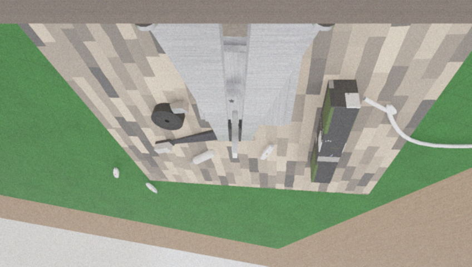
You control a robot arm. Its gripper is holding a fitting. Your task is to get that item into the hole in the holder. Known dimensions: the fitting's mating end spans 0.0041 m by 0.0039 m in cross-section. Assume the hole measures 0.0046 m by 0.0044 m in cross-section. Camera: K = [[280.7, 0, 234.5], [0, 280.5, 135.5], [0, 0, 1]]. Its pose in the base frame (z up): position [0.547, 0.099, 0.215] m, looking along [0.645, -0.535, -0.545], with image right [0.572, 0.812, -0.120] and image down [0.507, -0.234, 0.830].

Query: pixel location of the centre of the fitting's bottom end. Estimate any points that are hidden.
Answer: x=234, y=111

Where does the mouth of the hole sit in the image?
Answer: x=231, y=101

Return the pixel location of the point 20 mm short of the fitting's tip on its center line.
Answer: x=234, y=132

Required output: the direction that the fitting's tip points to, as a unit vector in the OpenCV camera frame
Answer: [0.00, -0.74, 0.67]

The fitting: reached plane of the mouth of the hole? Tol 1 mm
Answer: no

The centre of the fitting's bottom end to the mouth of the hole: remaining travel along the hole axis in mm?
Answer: 8.0 mm

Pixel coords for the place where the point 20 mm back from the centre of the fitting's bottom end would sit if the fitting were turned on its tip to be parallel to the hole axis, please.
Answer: x=231, y=134

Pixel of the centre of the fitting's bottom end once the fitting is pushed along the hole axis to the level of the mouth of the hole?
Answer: x=236, y=102

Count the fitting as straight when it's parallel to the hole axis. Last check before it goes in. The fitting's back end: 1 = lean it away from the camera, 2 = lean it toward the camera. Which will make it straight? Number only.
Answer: 1

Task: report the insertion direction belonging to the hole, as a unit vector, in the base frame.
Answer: [0.00, 0.00, -1.00]

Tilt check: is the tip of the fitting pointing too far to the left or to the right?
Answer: left

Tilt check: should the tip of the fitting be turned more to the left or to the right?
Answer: right

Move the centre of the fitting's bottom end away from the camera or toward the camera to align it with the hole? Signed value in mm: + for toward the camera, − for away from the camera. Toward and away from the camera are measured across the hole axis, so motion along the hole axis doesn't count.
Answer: 0.3

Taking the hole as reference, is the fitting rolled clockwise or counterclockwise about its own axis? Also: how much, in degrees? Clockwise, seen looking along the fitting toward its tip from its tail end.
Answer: Unclear from this view: probably between 48° clockwise and 14° counterclockwise. I'd look again from closer, or from another side.
